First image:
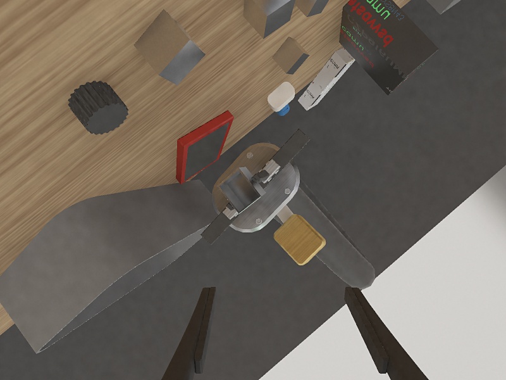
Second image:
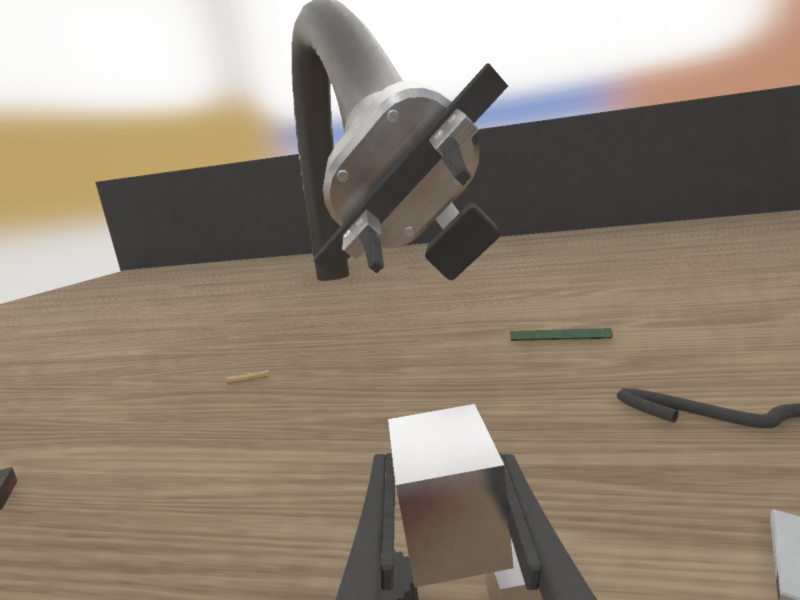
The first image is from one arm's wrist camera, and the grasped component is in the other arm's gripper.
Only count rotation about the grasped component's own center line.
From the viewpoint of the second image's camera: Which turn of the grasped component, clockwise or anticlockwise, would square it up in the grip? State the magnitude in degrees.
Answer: Clockwise, 9°

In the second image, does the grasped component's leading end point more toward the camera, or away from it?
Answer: Away
